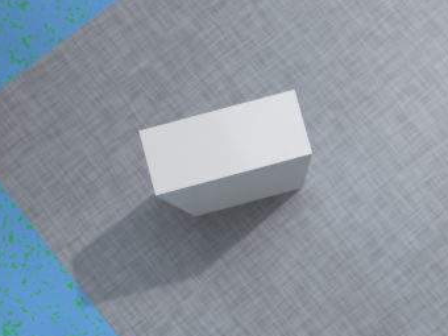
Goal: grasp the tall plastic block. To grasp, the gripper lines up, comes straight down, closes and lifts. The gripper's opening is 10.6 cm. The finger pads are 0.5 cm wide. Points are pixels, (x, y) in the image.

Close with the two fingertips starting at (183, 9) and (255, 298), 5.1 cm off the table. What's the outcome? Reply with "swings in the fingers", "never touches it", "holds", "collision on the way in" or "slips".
holds
